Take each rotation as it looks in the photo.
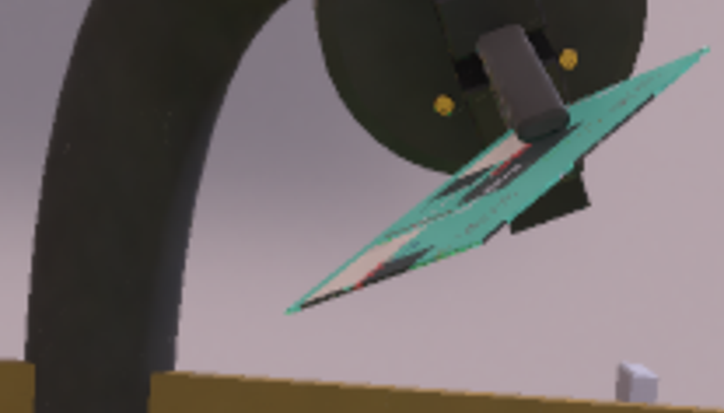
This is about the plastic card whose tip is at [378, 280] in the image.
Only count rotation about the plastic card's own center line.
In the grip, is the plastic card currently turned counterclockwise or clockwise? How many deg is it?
12 deg counterclockwise
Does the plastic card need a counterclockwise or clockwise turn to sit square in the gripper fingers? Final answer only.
clockwise
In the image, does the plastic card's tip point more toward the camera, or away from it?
toward
